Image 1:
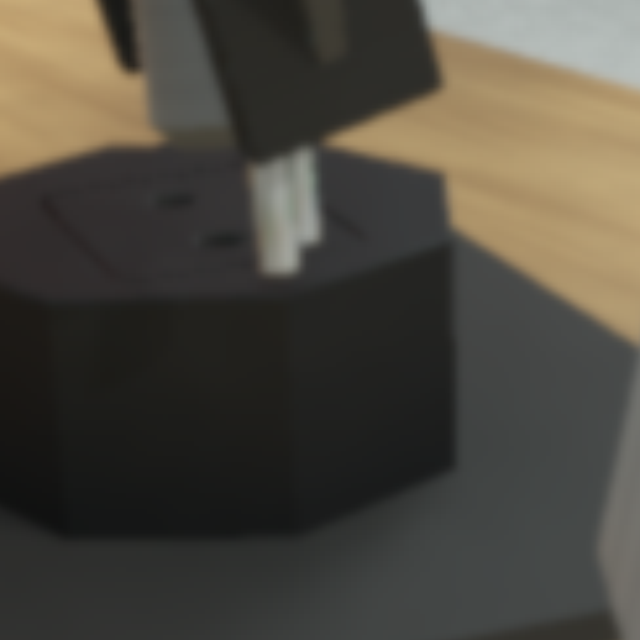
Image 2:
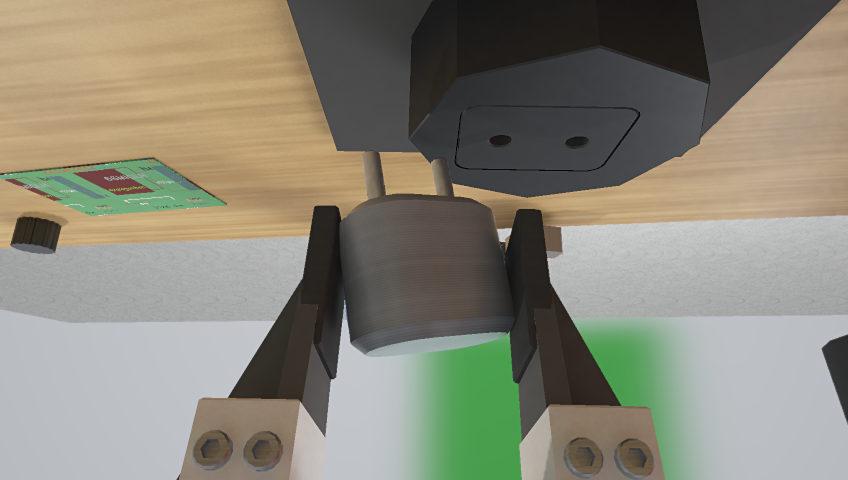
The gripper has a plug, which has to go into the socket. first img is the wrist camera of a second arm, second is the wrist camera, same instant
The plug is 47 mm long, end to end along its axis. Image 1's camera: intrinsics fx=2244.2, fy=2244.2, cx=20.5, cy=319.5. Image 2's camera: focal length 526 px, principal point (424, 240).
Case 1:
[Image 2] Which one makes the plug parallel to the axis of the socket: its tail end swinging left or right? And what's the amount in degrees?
Left, 10°

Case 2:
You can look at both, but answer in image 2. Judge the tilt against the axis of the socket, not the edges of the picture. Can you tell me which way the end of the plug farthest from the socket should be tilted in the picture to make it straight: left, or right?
Left

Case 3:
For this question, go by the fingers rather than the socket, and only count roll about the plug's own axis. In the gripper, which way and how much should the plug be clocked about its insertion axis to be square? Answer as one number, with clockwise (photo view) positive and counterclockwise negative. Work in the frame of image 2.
-28°

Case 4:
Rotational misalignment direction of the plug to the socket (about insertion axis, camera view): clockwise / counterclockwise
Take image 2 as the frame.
clockwise

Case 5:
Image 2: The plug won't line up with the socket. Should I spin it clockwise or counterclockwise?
Spin it 28° counterclockwise.

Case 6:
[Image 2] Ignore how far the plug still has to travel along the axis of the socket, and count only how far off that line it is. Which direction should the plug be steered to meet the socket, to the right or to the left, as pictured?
It should be steered to the right.

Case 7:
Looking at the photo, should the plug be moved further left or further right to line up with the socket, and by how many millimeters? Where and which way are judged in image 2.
Further right, 32.8 mm

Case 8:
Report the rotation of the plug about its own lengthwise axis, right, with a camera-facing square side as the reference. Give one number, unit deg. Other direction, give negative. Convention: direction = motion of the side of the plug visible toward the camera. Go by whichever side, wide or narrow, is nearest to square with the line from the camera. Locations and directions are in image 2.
30
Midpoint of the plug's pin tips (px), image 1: (292, 258)
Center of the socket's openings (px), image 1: (195, 218)
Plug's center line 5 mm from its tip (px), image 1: (287, 215)
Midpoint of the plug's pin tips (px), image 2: (405, 157)
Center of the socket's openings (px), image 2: (538, 142)
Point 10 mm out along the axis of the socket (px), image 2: (540, 178)
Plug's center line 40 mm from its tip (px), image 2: (433, 315)
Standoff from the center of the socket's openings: 4.4 mm
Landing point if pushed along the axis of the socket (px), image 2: (406, 141)
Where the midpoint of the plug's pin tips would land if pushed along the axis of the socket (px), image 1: (293, 294)

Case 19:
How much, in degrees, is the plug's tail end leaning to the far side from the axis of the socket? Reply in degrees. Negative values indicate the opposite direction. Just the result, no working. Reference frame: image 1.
10

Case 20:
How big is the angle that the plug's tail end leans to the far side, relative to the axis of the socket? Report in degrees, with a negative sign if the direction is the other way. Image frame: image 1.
10
